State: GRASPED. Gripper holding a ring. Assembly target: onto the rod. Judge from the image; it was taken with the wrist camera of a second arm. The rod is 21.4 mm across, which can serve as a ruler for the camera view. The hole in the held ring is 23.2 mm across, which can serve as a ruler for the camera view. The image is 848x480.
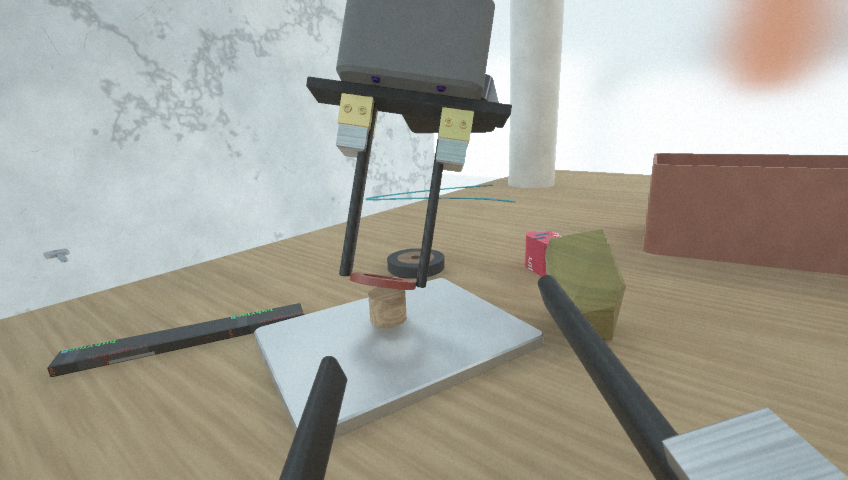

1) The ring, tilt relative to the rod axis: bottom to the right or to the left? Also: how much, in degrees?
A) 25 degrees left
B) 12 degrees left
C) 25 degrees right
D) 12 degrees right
B
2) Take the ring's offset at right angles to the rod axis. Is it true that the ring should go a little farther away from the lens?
Yes
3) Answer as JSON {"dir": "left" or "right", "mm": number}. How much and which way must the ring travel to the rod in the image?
{"dir": "right", "mm": 2}
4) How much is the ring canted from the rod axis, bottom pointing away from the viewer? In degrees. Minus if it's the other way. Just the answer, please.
-18
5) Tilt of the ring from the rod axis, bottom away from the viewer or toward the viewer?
toward
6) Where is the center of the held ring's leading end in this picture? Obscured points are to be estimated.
(382, 284)
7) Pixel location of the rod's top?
(386, 292)
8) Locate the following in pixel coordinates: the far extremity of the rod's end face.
(386, 285)
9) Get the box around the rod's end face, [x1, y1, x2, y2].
[368, 285, 405, 300]
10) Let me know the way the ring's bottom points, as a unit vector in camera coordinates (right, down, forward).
[-0.14, 0.99, -0.04]
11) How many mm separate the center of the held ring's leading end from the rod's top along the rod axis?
8 mm
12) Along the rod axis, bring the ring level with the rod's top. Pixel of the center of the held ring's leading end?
(383, 297)
